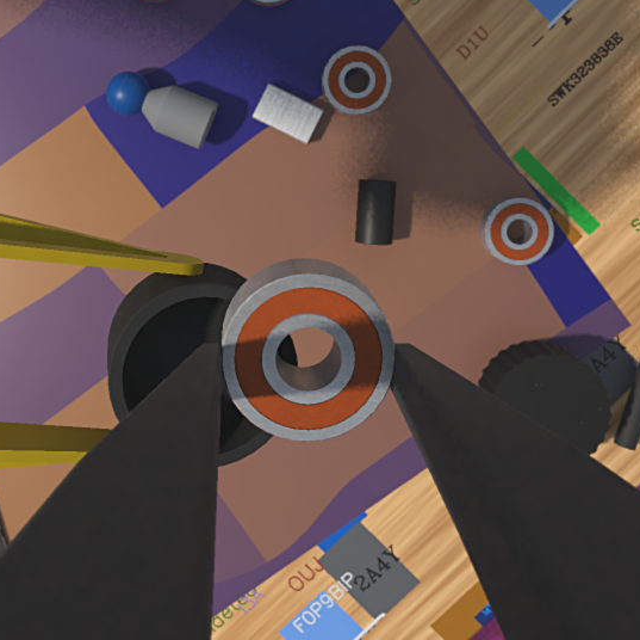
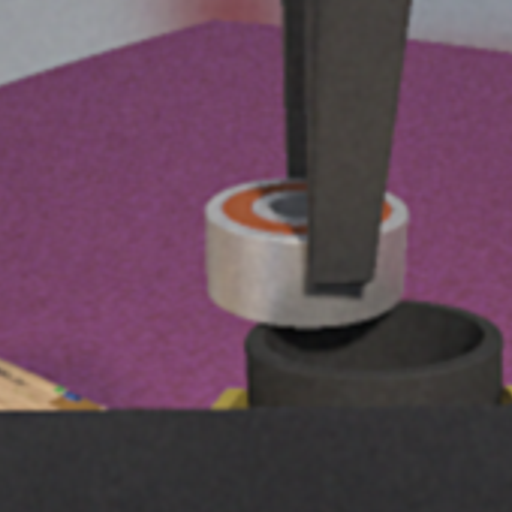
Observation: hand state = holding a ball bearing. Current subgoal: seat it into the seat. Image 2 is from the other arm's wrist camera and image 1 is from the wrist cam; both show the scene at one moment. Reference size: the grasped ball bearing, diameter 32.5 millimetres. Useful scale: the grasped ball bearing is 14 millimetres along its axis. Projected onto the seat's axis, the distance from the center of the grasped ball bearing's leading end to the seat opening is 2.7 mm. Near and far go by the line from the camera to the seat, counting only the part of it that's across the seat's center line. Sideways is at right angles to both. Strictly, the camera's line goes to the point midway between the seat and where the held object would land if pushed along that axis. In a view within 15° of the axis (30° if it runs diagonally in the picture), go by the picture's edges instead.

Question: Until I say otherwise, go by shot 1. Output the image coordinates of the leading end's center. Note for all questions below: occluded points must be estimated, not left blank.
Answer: [303, 337]
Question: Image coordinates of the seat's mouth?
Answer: [204, 377]
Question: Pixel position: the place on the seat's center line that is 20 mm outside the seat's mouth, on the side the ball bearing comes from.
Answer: [216, 411]
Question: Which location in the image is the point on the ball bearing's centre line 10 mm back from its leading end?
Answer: [306, 353]
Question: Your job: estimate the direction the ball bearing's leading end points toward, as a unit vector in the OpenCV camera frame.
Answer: [0.00, -0.16, 0.99]
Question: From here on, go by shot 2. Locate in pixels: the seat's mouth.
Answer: [373, 332]
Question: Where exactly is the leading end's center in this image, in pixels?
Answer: [305, 285]
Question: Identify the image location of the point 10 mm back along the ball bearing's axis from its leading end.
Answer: [306, 228]
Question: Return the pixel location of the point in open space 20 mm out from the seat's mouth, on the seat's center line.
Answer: [372, 200]
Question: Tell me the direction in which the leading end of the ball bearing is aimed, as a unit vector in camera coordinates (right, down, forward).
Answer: [-0.04, 0.88, 0.48]
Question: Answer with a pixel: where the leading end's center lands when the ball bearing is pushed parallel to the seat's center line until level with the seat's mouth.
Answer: [306, 300]
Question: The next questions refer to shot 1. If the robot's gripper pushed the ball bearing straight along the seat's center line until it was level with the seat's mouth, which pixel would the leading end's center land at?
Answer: [300, 333]
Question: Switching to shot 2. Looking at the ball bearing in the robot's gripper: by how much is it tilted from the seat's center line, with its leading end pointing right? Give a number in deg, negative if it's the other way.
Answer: -3
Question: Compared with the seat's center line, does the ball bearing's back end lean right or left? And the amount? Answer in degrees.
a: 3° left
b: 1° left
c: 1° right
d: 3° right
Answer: d
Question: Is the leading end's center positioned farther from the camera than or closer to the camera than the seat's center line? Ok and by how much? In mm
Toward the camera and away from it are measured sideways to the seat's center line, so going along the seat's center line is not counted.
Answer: 18.4 mm farther
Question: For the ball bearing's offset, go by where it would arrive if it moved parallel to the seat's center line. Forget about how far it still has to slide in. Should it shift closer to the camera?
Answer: Yes
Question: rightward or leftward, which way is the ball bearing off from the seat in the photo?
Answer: leftward
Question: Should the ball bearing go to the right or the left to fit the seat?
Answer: It should go to the right.
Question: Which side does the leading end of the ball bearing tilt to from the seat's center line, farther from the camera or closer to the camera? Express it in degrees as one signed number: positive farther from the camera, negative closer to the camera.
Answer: +8
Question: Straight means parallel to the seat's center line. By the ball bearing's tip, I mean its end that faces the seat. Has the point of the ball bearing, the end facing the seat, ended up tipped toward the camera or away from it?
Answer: Away from it
